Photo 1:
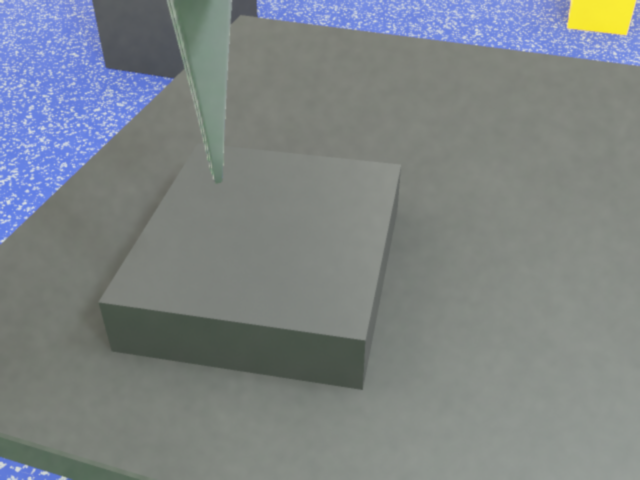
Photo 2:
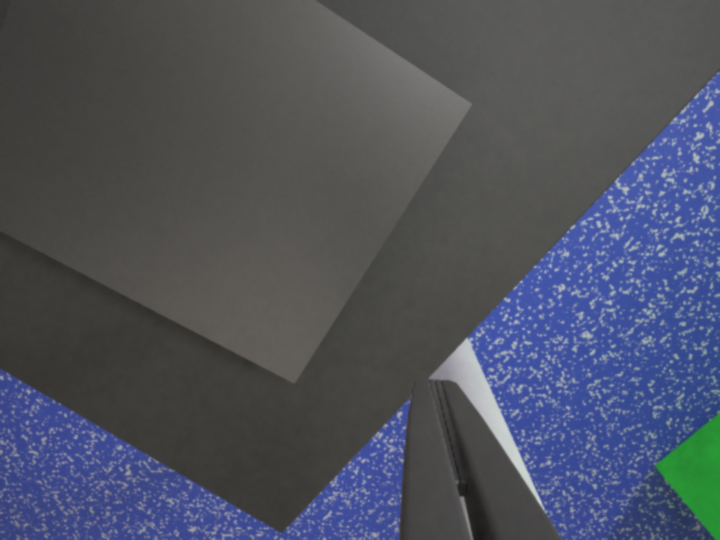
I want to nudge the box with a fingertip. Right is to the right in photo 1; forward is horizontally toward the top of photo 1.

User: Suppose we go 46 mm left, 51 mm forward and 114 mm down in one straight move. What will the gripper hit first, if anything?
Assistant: Nothing
